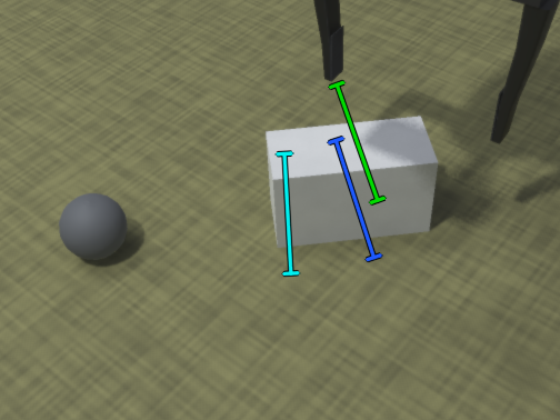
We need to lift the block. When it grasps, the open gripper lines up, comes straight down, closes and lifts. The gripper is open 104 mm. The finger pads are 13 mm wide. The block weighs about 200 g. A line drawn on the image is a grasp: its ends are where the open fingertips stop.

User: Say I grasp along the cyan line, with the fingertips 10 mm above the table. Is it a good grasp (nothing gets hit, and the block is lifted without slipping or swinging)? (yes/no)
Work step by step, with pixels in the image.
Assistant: Open fingertips: [284, 153] and [290, 273]
Way in: clear.
The fingers overlap it by 47 mm from their tips.
Width at the pads: 42 mm
Once gripped, the pads press on it head-on.
Weight: about 200 g
Center of mass: [348, 182], 38 mm horizontally from the middle of where it's gripped
The pads can hold that.
Answer: yes
